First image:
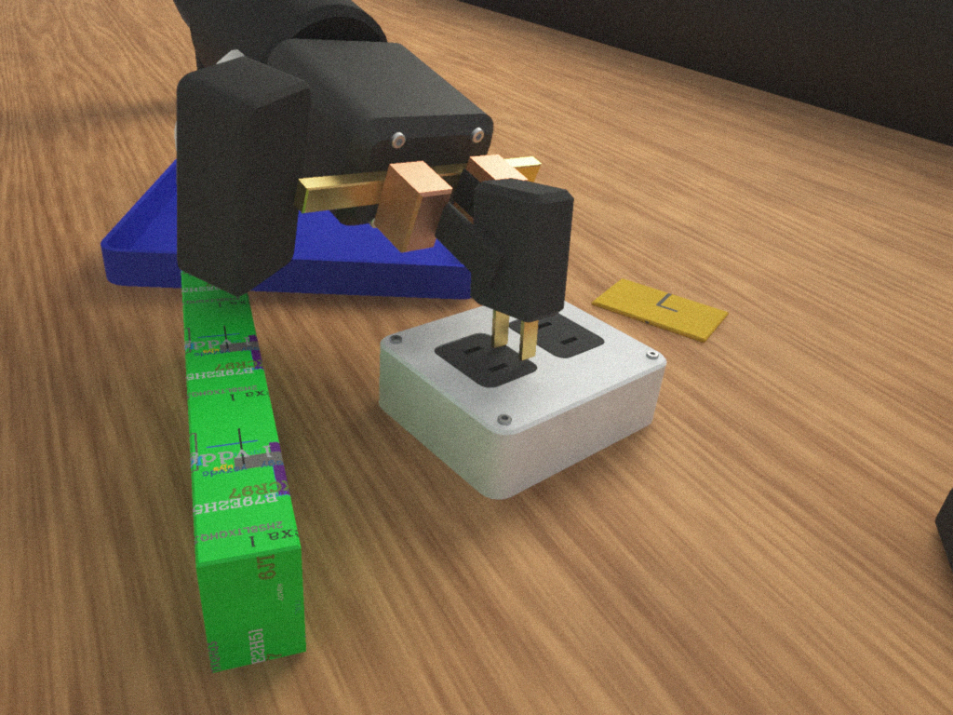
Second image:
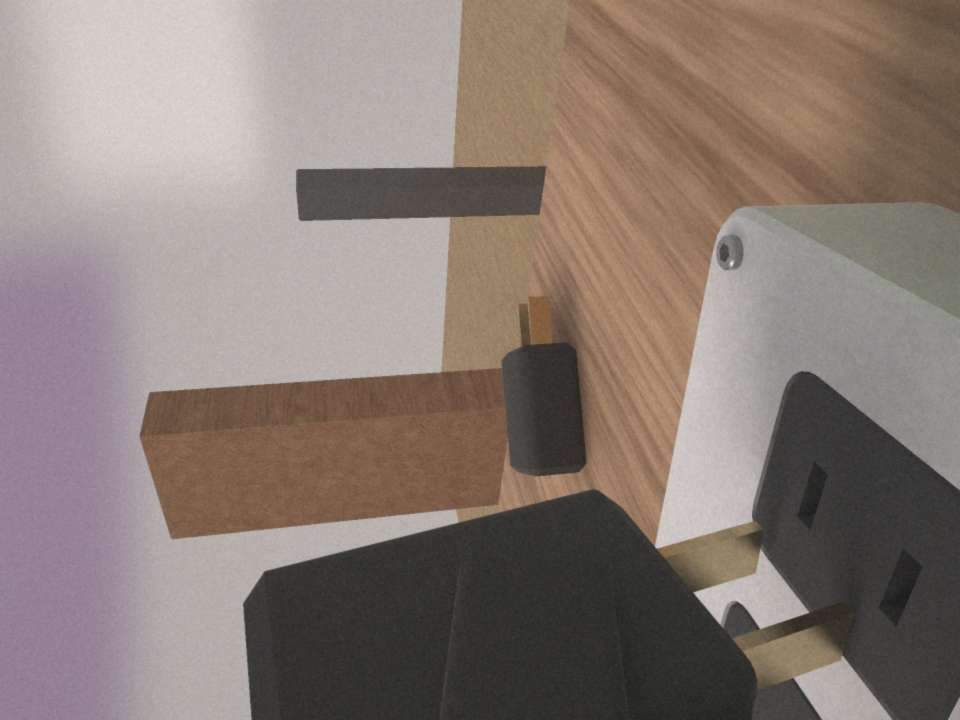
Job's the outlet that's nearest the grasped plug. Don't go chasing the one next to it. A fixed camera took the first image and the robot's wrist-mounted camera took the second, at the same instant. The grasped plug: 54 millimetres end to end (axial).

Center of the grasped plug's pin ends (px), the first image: (512, 352)
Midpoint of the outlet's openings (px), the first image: (485, 358)
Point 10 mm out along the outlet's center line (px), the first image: (488, 331)
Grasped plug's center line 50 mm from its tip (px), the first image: (523, 198)
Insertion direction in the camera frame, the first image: [-0.08, 0.86, 0.51]
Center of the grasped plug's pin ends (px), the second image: (798, 585)
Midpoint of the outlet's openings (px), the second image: (852, 538)
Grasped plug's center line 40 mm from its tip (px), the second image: (425, 704)
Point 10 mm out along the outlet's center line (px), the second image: (756, 550)
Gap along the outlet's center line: 1 mm
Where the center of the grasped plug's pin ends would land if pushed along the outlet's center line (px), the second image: (808, 583)
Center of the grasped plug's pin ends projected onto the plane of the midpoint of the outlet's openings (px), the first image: (512, 355)
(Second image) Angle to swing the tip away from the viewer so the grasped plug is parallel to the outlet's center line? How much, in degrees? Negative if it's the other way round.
-2.5
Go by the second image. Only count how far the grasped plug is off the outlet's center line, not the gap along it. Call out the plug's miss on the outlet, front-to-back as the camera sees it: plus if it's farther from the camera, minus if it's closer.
+9 mm
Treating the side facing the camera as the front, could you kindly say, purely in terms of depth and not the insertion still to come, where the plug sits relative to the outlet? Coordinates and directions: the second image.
Behind it
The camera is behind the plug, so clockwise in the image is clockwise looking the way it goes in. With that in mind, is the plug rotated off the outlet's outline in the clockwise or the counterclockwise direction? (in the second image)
It's rotated off in the counterclockwise direction.
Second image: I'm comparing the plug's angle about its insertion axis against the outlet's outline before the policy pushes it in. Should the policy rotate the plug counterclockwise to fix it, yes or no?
No.
